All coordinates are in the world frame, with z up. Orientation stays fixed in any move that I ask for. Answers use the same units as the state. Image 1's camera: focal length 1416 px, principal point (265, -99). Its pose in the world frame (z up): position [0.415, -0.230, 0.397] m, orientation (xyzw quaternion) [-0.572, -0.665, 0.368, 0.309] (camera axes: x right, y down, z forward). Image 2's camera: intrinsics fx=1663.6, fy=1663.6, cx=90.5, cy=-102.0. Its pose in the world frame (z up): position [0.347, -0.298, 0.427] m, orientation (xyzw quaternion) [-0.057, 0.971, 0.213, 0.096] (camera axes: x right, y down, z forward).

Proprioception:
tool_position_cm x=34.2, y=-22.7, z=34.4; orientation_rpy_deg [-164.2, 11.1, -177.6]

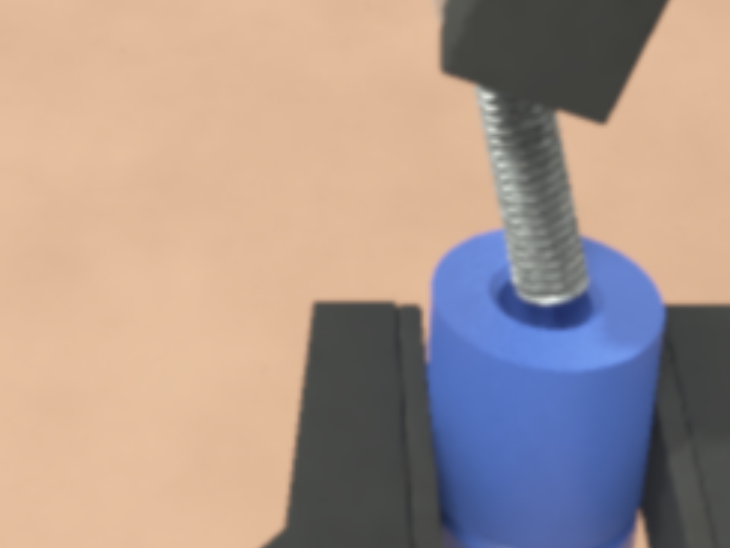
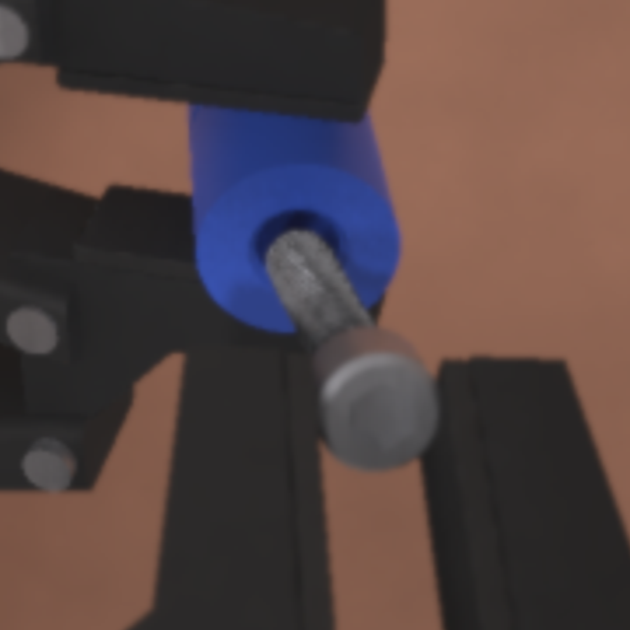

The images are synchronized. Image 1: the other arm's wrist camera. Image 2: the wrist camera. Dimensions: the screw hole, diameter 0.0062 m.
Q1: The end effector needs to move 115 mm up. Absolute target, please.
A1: x=34.2, y=-22.7, z=45.9
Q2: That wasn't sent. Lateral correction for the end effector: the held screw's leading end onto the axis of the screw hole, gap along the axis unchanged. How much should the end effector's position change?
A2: x=0.0, y=0.0, z=0.0
